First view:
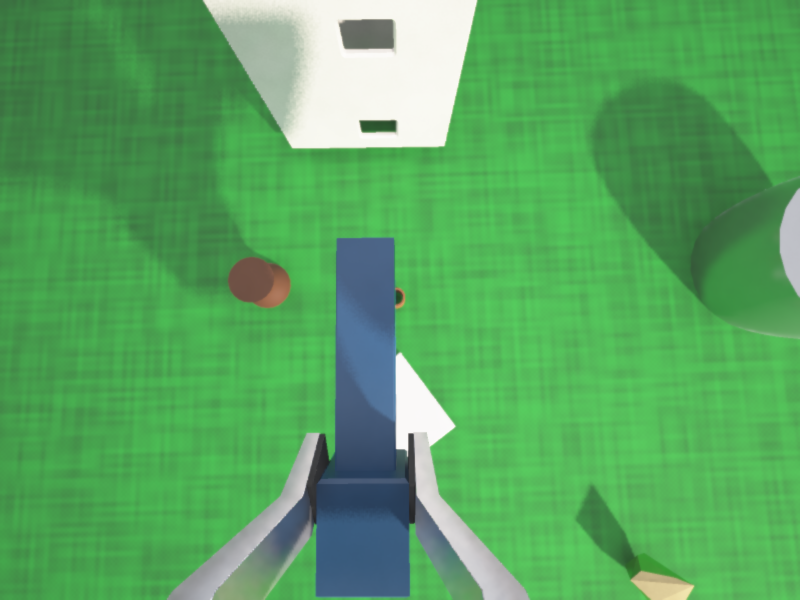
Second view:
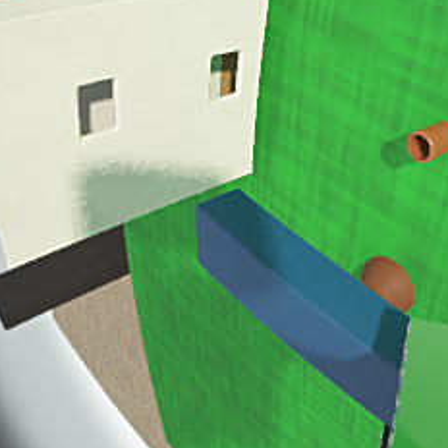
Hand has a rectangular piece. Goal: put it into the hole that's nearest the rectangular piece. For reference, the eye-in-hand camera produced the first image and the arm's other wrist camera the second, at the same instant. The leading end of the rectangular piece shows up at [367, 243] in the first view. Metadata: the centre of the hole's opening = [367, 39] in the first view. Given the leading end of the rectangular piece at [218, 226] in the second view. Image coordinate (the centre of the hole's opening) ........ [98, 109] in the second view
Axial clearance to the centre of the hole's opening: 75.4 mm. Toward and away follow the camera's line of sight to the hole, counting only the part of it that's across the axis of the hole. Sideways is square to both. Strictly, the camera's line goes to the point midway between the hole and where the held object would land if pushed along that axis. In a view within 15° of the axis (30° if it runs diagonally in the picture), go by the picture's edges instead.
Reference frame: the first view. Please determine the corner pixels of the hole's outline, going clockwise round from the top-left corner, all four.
[336, 22], [393, 21], [394, 55], [343, 55]
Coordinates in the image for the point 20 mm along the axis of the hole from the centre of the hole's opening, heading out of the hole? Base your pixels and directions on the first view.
[367, 91]
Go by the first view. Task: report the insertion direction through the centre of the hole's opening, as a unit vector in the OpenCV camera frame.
[-0.01, -1.00, 0.09]
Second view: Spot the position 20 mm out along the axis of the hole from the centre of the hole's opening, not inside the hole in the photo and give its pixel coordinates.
[122, 134]
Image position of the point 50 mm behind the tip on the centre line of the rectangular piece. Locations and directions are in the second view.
[357, 341]
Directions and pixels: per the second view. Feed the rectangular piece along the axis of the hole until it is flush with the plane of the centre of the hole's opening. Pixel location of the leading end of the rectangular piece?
[98, 109]
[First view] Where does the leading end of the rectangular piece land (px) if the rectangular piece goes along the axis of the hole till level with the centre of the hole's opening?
[366, 39]
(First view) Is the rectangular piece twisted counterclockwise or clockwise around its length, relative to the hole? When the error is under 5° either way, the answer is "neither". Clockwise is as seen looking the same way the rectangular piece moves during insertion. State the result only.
neither
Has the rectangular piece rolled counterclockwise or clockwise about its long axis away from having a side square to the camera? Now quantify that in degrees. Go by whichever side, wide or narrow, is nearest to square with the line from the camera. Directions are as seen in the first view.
Counterclockwise, 6°
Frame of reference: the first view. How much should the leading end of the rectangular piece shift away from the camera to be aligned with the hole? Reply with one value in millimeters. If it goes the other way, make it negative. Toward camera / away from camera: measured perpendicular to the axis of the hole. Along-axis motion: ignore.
-0.1
